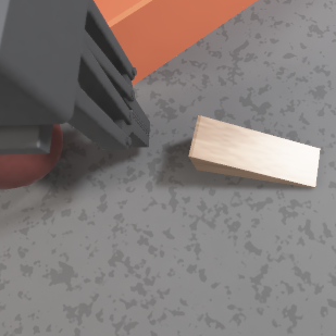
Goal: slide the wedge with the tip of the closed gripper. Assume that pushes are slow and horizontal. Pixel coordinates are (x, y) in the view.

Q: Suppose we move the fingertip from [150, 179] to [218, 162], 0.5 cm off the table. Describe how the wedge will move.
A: It slides along with almost no turn.
